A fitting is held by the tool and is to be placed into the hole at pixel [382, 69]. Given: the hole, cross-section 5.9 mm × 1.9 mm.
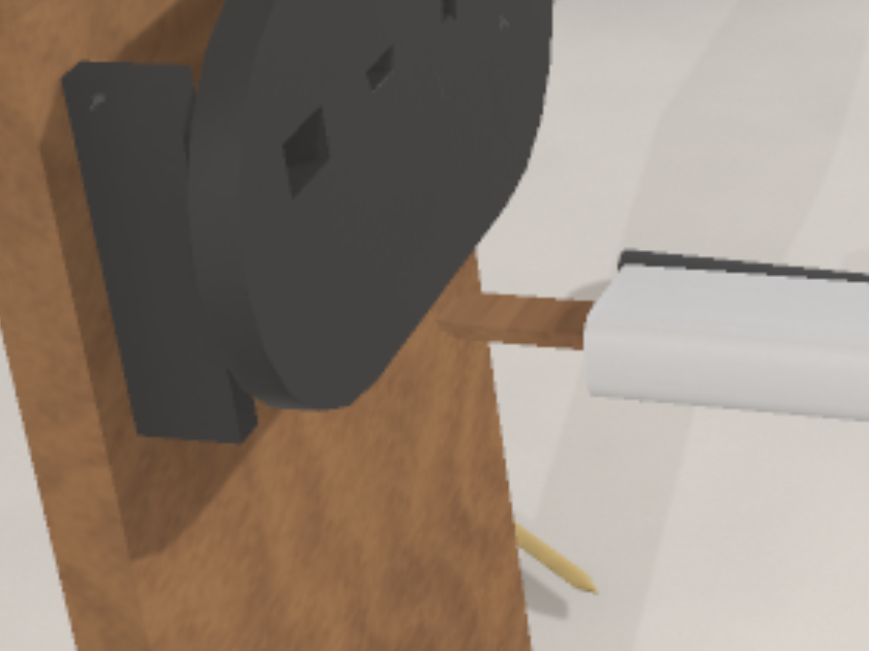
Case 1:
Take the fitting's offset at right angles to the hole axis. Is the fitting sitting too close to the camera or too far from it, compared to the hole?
Too close
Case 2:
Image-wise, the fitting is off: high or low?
Low
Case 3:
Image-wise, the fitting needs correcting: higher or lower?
Higher
